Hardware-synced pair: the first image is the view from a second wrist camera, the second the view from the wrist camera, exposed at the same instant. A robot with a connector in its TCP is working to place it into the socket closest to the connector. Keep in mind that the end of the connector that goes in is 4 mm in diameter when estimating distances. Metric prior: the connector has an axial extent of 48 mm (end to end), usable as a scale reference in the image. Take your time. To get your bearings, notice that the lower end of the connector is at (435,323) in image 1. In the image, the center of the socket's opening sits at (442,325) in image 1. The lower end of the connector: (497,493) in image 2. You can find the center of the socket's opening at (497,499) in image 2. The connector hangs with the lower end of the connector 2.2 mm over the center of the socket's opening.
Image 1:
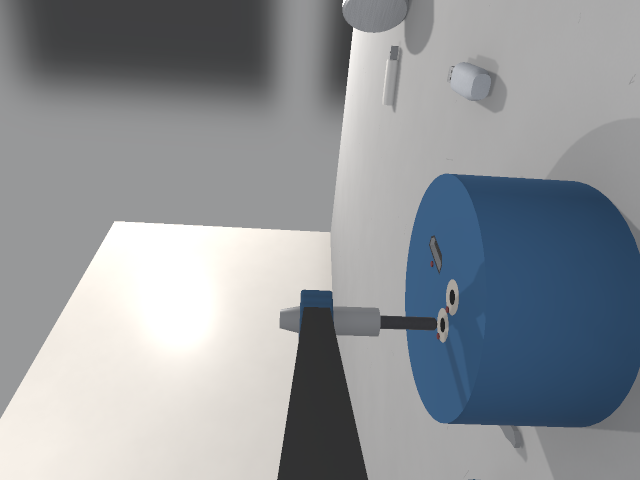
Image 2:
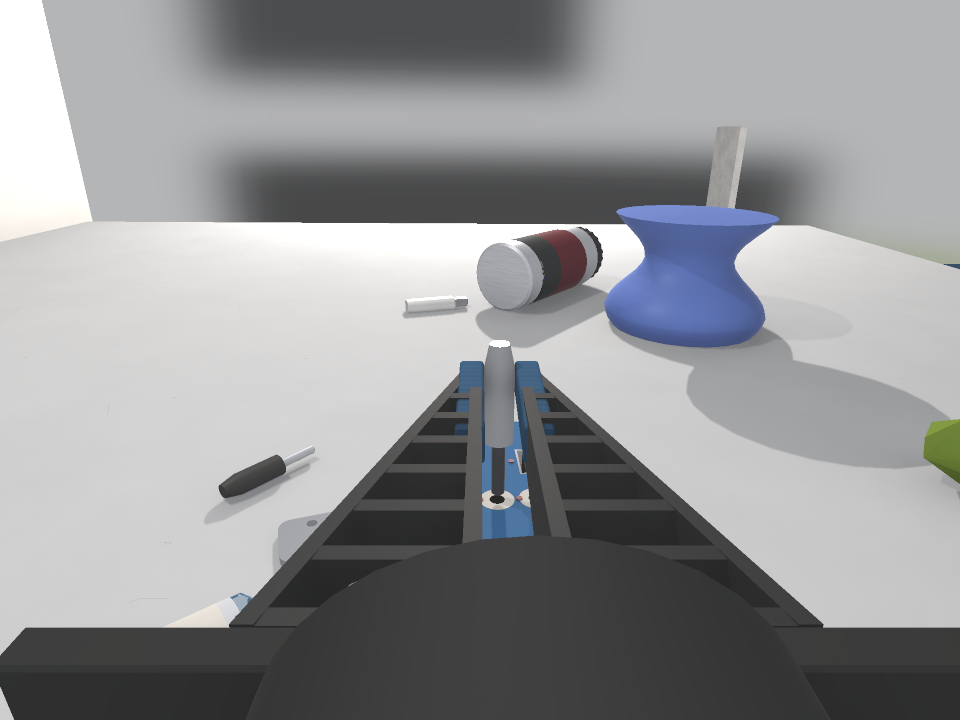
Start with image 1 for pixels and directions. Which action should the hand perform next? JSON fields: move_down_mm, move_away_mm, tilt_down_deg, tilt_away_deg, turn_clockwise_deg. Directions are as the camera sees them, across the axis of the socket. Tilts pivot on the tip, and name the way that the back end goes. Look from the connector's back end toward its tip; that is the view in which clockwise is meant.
{"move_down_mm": 0.3, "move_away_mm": 0.0, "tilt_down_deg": 0, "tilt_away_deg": 0, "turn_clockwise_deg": 0}
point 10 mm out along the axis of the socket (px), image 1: (410,323)
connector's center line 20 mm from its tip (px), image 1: (371,321)
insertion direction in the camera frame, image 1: [1.00, 0.05, 0.05]
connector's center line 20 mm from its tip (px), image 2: (498,434)
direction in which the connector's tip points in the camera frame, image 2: [0.00, 0.93, 0.37]
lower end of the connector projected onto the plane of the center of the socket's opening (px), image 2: (497,499)
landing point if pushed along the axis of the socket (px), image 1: (442,324)
